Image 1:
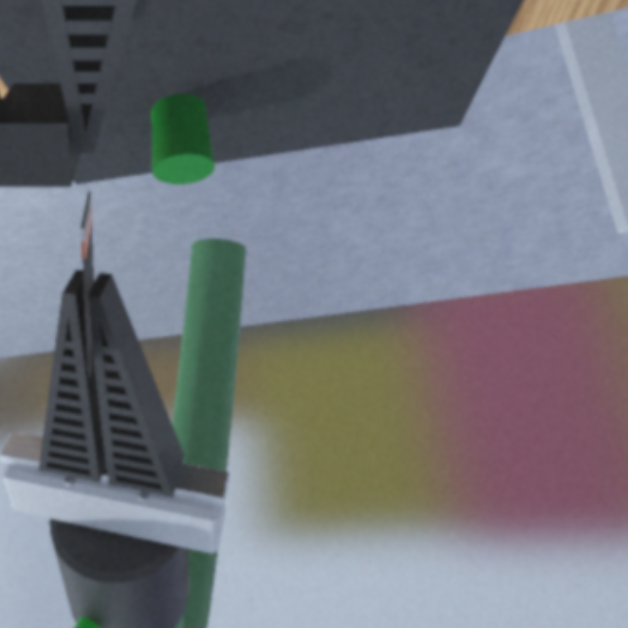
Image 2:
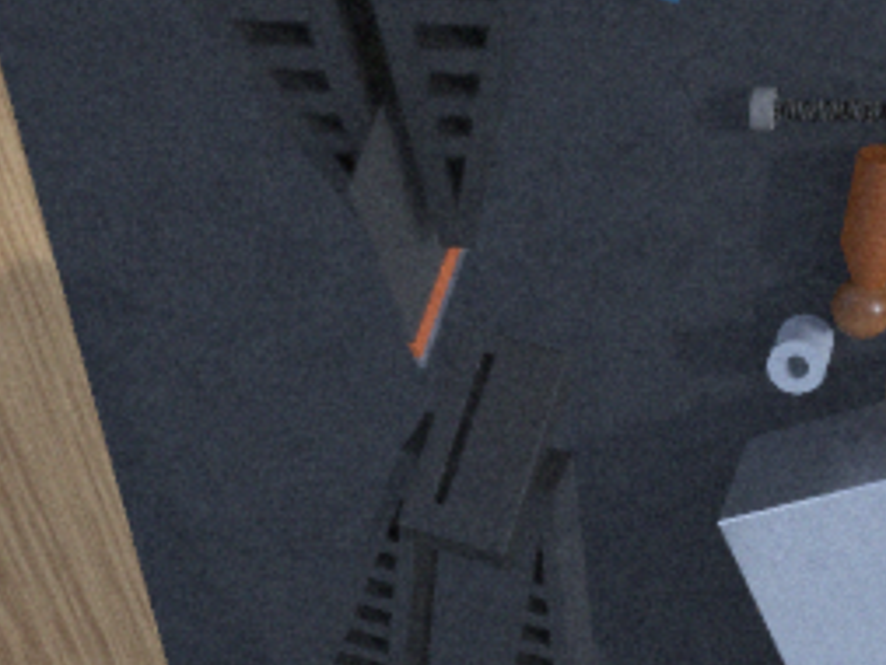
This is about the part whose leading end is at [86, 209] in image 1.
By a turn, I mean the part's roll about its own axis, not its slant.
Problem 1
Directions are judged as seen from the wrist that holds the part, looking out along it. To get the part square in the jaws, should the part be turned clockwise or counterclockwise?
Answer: Counterclockwise

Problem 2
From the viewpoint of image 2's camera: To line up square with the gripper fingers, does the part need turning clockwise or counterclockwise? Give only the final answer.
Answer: Counterclockwise

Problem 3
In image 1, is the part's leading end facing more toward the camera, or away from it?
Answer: Toward

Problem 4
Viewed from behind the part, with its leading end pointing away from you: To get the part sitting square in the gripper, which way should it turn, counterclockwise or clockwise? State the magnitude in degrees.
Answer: 15 deg counterclockwise
